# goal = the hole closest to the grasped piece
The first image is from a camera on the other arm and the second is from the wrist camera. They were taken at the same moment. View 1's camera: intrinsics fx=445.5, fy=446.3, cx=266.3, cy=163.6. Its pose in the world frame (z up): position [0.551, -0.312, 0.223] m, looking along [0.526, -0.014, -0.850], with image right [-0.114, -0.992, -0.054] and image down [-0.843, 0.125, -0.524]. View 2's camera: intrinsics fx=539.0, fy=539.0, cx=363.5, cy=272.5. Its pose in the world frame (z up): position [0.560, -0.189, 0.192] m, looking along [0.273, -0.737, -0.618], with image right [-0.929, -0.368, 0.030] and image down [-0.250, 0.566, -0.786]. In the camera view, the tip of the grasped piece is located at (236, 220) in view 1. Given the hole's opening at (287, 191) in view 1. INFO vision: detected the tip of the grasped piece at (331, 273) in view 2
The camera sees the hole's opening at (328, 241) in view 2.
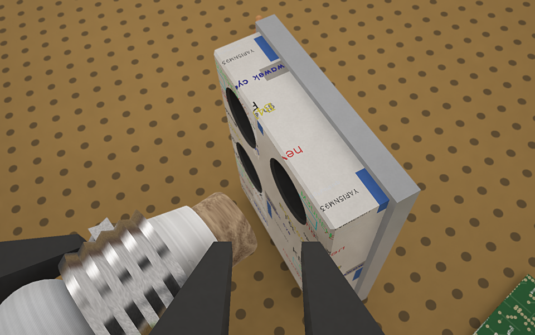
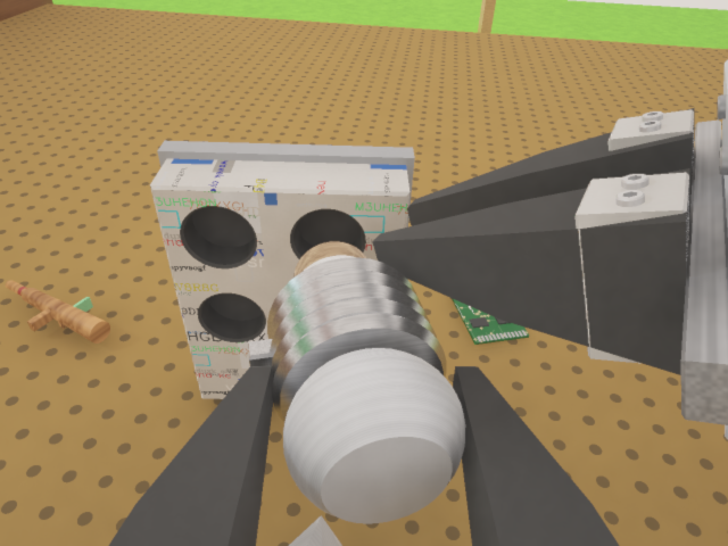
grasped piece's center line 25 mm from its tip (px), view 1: (169, 267)
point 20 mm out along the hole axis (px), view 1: (234, 218)
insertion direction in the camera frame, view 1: [0.88, -0.43, 0.21]
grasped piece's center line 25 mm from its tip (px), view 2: (345, 325)
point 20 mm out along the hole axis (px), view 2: (324, 279)
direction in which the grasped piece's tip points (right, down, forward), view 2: [-0.19, -0.54, 0.82]
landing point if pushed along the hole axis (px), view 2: (334, 235)
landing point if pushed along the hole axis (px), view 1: (290, 192)

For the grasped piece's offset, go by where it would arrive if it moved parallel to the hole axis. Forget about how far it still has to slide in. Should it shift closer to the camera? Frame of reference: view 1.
No

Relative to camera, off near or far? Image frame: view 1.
Near

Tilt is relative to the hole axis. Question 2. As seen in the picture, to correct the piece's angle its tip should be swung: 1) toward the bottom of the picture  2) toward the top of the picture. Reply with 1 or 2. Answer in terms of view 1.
1

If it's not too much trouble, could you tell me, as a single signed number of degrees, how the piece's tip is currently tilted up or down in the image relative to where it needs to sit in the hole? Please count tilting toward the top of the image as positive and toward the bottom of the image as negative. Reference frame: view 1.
+8°

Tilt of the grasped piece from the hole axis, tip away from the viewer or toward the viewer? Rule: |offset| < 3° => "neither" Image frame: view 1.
away

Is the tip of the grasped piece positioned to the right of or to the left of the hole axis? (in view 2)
right

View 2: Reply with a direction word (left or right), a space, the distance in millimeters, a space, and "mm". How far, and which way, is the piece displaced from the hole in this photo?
right 2.0 mm

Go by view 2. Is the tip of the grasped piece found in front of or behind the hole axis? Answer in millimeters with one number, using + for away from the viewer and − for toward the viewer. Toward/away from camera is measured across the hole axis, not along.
-2.7

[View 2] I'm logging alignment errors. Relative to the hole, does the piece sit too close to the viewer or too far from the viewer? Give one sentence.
It sits too close to the viewer.
